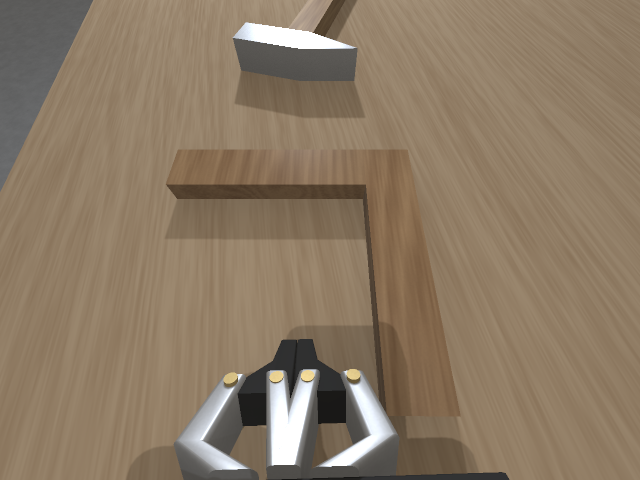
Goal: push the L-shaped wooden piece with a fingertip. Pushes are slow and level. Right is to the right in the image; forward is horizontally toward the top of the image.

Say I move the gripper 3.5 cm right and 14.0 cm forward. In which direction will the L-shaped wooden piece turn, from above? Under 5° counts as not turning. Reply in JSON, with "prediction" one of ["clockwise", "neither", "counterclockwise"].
{"prediction": "neither"}
